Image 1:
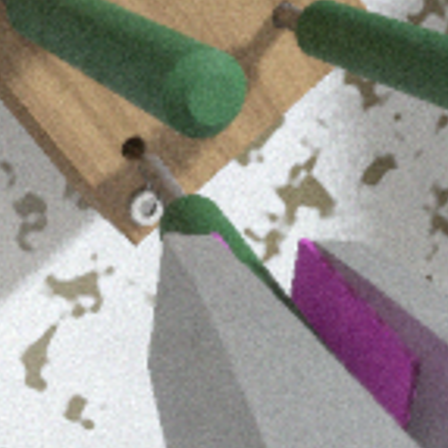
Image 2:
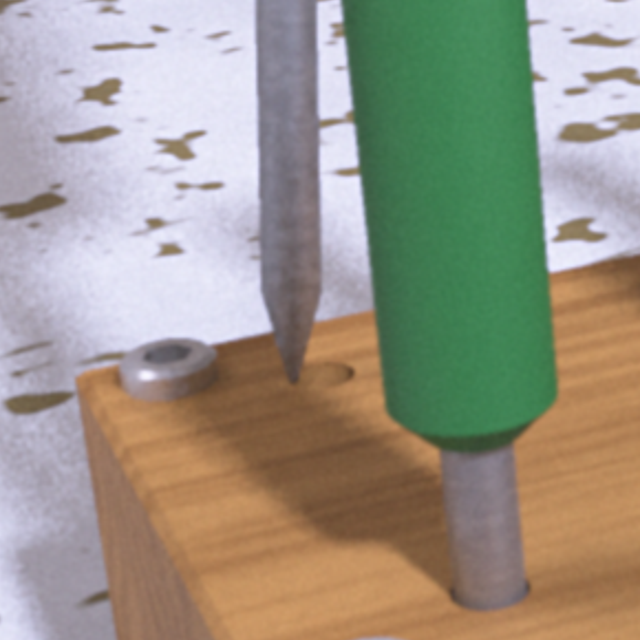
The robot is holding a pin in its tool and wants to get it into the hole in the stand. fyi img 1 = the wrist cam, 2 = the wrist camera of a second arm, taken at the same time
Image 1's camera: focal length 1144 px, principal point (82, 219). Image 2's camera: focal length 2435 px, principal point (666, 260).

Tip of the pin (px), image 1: (143, 155)
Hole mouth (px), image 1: (133, 148)
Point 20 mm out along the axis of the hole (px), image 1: (186, 185)
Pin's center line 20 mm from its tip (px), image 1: (169, 194)
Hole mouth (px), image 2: (321, 375)
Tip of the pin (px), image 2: (293, 381)
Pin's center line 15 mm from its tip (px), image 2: (289, 157)
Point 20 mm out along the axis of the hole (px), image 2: (287, 89)
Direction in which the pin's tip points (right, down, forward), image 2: [-0.01, 0.99, 0.17]
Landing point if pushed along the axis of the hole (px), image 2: (293, 384)
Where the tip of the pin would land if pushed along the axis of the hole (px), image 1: (142, 155)
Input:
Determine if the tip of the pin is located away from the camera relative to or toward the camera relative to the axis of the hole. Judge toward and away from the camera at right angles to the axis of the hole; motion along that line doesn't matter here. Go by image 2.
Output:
Toward
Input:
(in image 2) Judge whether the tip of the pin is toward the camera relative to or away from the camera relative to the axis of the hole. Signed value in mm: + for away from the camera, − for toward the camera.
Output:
-0.9
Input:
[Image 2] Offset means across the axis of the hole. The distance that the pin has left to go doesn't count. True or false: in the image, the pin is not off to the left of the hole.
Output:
False
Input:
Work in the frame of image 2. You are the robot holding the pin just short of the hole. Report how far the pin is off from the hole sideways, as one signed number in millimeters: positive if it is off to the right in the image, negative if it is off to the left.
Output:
-1.9 mm
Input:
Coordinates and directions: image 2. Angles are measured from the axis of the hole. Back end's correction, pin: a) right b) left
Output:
b
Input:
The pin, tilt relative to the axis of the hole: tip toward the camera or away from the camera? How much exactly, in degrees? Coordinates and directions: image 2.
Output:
10.9 deg toward
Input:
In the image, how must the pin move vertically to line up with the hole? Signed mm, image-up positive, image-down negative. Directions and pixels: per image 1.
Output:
+1.4 mm
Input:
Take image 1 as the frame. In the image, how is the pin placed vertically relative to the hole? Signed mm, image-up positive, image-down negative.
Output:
-1.4 mm
